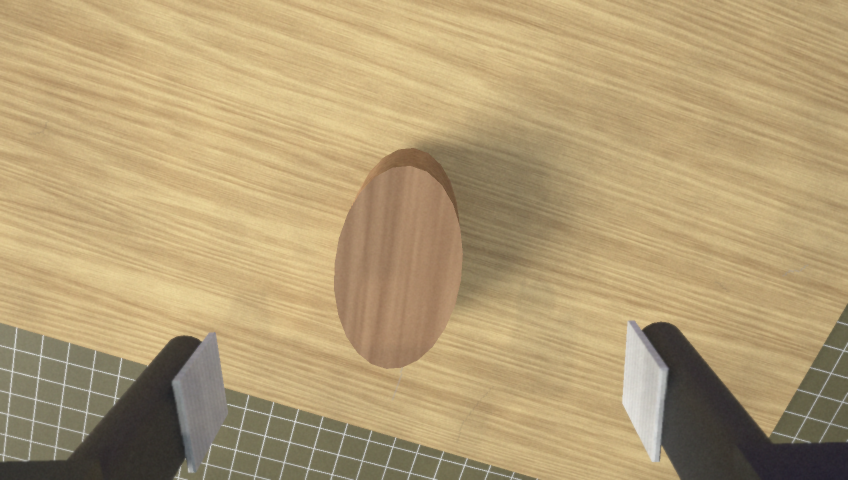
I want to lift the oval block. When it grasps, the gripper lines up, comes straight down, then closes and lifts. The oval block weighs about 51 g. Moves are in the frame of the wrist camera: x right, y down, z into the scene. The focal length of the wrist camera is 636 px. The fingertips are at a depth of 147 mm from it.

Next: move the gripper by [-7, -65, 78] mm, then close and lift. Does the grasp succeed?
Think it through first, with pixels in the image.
Open fingertips: [271, 143] and [533, 134]
Their height above the table: 12 mm
Way in: clear.
The fingers overlap it by 22 mm from their tips.
They only catch its edge, so the first finger pushes it aside.
Answer: No.

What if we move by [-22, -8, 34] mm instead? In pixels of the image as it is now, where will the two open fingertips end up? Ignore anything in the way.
[182, 319] and [507, 310]

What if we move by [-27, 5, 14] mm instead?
[136, 379] and [500, 369]

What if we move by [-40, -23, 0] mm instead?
[51, 276] and [450, 263]

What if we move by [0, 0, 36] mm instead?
[261, 347] and [585, 338]
